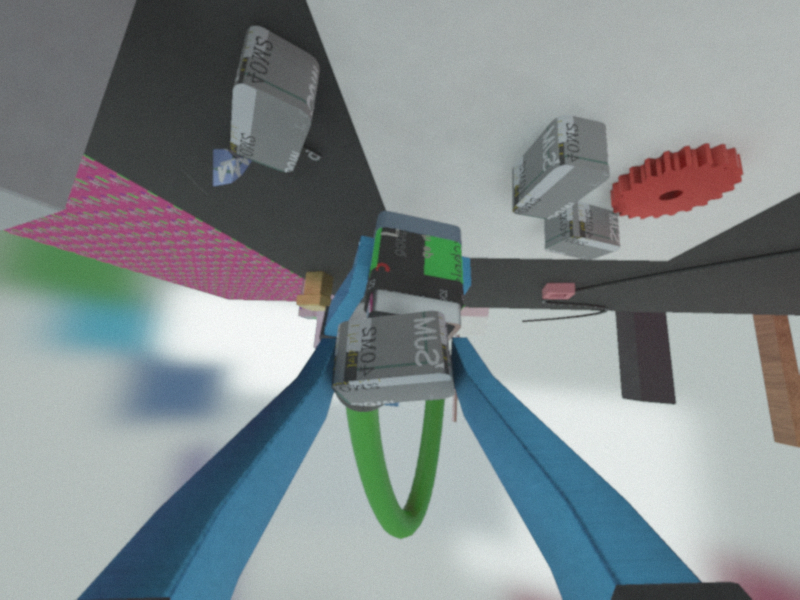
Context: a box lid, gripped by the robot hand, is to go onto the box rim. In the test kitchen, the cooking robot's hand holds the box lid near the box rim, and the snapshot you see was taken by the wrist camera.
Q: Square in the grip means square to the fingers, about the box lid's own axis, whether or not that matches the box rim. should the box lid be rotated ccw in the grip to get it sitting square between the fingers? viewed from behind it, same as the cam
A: no
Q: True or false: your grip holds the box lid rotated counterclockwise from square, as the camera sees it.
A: True
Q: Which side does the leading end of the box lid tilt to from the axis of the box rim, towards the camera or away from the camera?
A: away
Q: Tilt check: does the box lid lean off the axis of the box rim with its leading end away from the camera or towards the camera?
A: away
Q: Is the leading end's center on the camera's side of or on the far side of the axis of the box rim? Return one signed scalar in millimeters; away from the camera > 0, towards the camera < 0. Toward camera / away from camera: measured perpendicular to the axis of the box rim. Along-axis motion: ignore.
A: -1.4
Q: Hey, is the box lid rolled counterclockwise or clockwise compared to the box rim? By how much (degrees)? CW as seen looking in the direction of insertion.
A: counterclockwise, 24 deg
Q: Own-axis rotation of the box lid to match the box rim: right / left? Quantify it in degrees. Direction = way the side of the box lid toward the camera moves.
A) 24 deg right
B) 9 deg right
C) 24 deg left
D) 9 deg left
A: A
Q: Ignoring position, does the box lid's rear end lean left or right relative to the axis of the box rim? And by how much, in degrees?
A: right, 5 deg
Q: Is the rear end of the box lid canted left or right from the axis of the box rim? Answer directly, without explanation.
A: right
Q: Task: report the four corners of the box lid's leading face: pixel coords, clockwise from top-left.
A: [334, 321], [443, 308], [448, 341], [355, 351]
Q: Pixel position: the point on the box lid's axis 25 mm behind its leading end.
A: [395, 390]
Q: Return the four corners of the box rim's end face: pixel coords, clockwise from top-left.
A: [369, 309], [464, 324], [445, 345], [363, 332]
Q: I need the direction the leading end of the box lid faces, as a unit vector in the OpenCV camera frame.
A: [-0.02, -0.82, 0.58]
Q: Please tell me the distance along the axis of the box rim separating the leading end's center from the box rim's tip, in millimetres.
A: 2.7 mm
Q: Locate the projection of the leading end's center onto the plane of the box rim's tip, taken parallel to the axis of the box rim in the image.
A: [395, 326]
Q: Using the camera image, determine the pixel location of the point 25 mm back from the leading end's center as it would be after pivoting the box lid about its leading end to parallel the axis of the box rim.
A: [389, 392]
